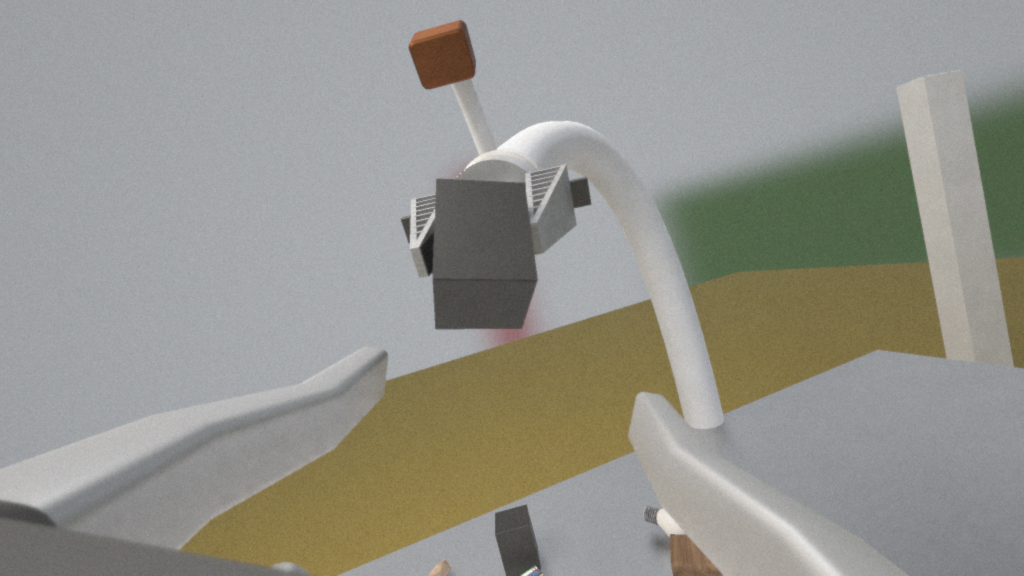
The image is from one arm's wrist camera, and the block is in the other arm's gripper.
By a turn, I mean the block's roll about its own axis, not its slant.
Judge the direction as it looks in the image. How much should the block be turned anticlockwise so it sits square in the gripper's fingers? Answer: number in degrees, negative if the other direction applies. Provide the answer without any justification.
20

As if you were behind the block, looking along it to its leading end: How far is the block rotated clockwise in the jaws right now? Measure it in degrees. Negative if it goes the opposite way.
-20

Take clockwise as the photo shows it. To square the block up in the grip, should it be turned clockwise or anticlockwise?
Anticlockwise

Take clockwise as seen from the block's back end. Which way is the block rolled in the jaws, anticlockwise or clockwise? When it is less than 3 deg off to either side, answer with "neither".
Anticlockwise
